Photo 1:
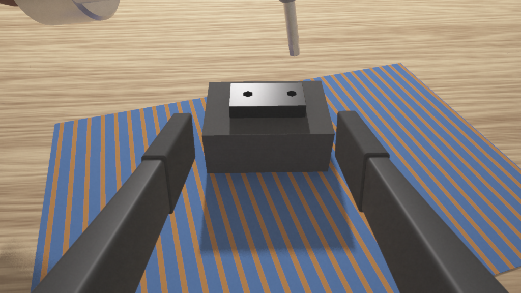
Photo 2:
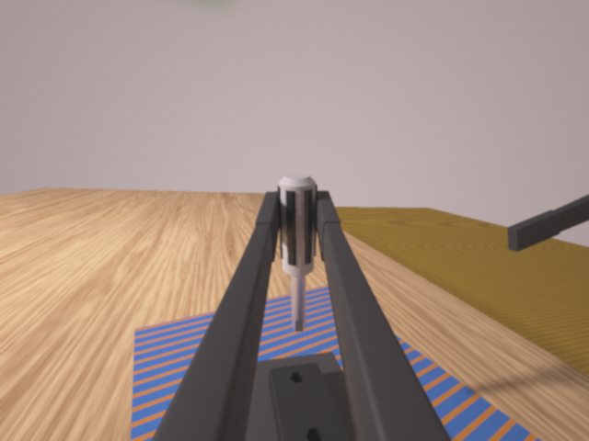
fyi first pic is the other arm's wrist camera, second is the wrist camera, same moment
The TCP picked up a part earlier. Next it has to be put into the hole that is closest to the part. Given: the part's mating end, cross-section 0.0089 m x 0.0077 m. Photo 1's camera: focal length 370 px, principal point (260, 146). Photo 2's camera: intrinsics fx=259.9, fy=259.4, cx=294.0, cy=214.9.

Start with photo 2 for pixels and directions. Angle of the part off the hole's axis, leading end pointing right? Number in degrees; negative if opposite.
3.7

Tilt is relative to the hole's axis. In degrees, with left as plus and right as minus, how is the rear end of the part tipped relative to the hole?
+3.7°

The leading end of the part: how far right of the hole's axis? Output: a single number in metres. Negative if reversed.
-0.0012

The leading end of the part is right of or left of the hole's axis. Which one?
Left

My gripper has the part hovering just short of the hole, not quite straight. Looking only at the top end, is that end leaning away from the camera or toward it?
Toward the camera.

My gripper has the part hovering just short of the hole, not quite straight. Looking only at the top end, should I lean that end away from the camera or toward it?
Away from the camera.

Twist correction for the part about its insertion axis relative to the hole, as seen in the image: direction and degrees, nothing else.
counterclockwise 13.9°

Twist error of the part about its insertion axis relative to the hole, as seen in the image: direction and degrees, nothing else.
clockwise 13.9°
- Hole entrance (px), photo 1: (291, 93)
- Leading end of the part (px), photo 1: (295, 54)
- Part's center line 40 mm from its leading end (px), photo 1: (289, 3)
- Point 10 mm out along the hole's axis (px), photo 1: (292, 83)
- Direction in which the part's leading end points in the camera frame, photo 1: [0.16, 0.79, 0.59]
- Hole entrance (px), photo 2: (297, 377)
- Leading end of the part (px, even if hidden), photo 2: (299, 327)
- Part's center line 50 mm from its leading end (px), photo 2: (298, 260)
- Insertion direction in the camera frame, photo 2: [-0.06, 0.98, 0.21]
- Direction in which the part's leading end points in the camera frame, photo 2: [0.02, 0.92, 0.38]
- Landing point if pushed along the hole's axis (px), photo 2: (295, 377)
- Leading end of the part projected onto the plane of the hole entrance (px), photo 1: (292, 92)
